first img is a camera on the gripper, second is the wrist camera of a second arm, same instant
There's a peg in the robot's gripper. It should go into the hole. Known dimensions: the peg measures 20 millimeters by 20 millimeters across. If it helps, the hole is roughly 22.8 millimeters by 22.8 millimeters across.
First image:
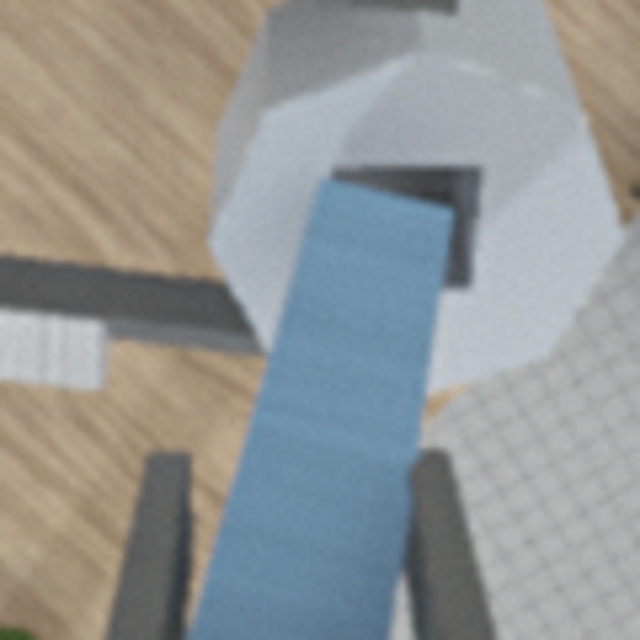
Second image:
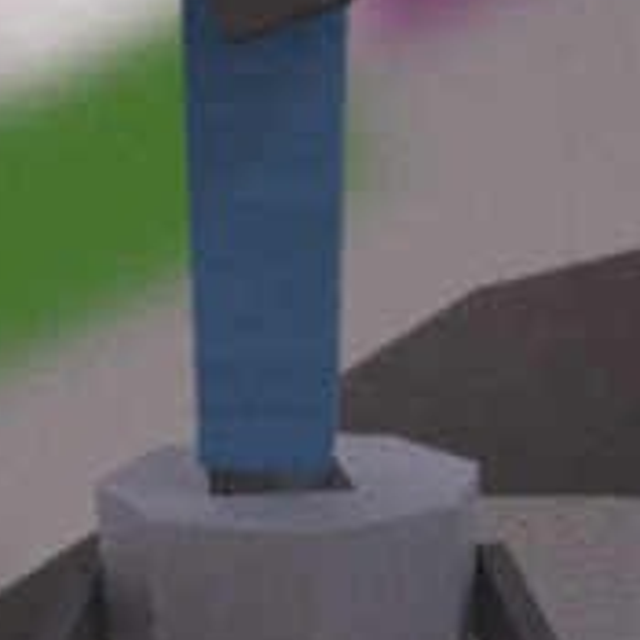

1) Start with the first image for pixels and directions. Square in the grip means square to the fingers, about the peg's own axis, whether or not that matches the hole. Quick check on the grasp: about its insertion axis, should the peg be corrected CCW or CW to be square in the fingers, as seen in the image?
CCW
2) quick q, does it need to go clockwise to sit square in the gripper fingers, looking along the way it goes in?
no
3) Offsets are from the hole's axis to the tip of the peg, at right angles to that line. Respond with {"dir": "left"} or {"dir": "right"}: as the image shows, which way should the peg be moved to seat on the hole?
{"dir": "right"}
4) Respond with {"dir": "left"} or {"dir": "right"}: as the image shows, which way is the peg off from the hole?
{"dir": "left"}
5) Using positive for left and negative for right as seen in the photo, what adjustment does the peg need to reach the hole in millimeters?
-5.0 mm
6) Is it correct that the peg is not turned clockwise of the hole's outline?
No
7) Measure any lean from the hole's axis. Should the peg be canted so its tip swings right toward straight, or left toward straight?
Left
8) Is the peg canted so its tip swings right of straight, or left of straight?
Right
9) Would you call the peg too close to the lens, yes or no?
Yes
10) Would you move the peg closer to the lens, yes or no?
No
